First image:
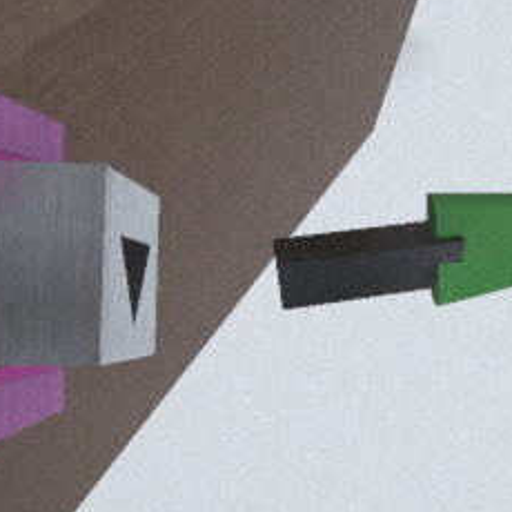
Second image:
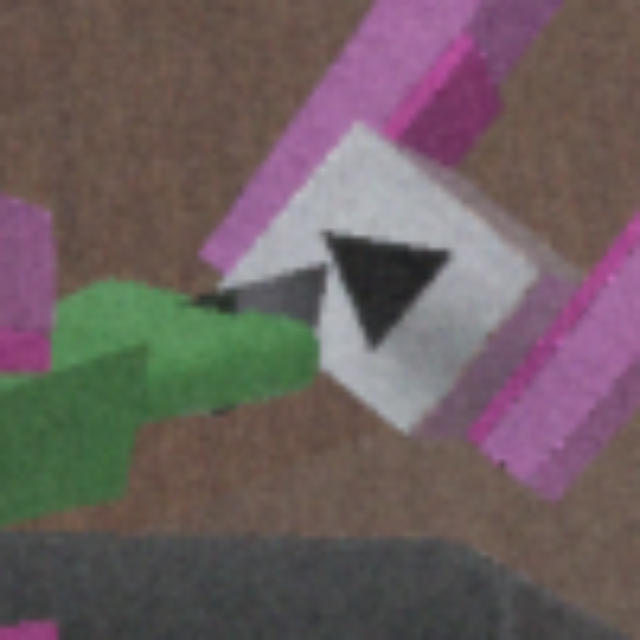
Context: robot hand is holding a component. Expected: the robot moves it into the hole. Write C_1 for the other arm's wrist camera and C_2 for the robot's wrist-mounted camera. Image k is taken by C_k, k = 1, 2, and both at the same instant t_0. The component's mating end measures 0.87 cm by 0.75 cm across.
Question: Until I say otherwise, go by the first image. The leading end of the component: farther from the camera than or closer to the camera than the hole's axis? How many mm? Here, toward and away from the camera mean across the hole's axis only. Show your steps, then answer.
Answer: The first image: tip at (277, 271), hole at (135, 269)
The second image: tip at (285, 310), hole at (383, 279)
Let g be the gap along the axis, d the offset away from the first image's camera, and s the offset downward in the first image
s ≈ 0.1 mm
In the first image it looks 14.8 mm out along the axis: 0.96 g + 0.28 d = 14.8
In the second image it looks 4.2 mm across the axis (down is positive): 0.95 d - 0.32 s = 4.2
Solving: g = 14.1 mm, d = 4.5 mm
Final answer: Farther, 4.5 mm
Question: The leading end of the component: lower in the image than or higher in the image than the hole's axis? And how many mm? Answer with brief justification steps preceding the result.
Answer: Tip at (277, 271), hole at (135, 269)
Gap along the axis ≈ 14.1 mm
Pushed straight in, it lands at (147, 270)
Its miss has a component of 0.8 px down in the image
Scale that way ≈ 9.15 px/mm
Offset = 0.8 / 9.15 = 0.1 mm
Final answer: Lower, 0.1 mm
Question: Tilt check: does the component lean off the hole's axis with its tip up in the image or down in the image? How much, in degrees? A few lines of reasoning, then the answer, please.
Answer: Tip at (277, 271)
20 mm back along its center line: (443, 249)
If it were straight, that would be at (448, 273)
The difference has a component of 24.0 px up in the image
At about 8.2 px/mm, that's 24.0 / 8.2 = 2.9 mm
Its back end leans asin(2.9 / 20) = 8° that way, so its tip points down in the image
Final answer: Down, 8°
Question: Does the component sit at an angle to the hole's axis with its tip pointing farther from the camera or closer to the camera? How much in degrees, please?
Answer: Closer, 6°
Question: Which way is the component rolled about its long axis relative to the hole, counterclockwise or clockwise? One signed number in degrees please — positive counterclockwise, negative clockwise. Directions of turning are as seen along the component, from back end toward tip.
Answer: 26
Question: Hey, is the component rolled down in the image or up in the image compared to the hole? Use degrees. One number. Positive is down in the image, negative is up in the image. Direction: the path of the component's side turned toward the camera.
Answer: 26
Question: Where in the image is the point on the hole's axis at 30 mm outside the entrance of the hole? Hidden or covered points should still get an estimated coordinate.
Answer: (417, 272)
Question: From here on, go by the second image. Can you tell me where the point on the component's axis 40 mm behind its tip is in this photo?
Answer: (71, 379)
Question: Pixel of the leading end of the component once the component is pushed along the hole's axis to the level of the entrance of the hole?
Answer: (348, 323)
